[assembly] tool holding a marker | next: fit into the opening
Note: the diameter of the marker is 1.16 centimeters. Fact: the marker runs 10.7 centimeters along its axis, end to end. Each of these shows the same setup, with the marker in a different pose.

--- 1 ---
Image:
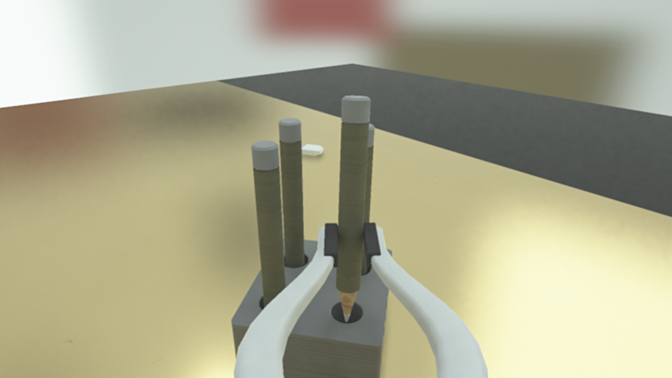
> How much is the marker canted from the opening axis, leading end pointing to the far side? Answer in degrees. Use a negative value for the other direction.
-7.1
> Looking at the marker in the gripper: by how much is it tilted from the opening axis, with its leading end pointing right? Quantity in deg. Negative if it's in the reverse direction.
-0.6
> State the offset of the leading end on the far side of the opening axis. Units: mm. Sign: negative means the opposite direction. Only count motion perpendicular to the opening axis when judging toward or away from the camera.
-7
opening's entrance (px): (346, 311)

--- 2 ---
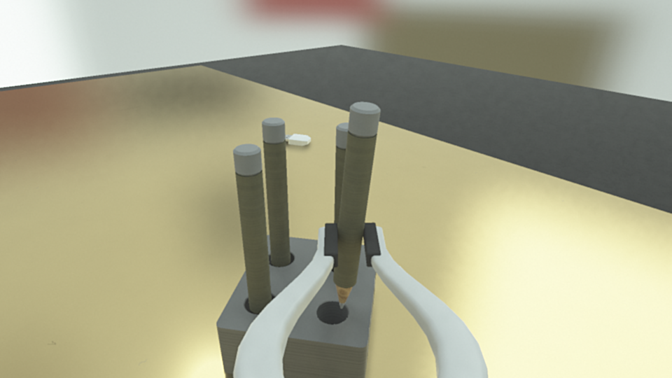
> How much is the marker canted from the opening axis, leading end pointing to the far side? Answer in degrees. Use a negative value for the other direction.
2.7
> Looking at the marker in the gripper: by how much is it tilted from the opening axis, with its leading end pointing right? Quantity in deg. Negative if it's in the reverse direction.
-3.4
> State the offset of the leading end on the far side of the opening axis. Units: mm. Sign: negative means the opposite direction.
3
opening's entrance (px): (332, 311)
